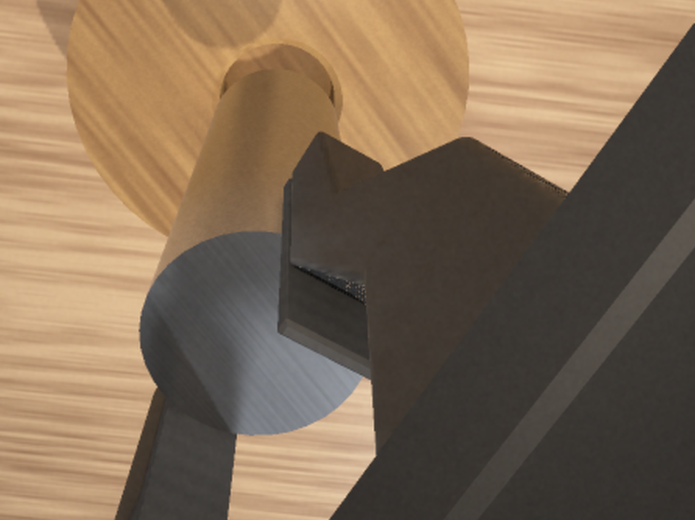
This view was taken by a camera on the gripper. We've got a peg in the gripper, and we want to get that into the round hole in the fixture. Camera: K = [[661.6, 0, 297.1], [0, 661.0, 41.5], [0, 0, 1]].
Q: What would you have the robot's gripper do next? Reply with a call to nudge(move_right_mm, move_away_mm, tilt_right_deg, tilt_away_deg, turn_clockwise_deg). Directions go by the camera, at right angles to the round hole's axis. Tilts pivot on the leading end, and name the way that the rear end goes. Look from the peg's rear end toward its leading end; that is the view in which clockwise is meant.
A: nudge(-0.2, 0.0, 0, 0, 0)

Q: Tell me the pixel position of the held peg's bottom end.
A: (275, 129)

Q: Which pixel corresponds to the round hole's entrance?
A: (277, 101)

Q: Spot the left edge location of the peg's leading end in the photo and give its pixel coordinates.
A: (213, 123)

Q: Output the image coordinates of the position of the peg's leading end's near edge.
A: (280, 69)

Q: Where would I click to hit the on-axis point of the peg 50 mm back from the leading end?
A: (265, 237)

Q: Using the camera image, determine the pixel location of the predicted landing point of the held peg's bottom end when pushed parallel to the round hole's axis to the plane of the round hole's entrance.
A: (277, 101)

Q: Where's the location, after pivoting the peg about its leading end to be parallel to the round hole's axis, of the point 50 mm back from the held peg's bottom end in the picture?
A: (266, 236)

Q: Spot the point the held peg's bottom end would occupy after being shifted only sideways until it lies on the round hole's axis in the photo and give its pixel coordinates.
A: (274, 129)

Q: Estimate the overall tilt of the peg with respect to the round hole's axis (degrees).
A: 0°
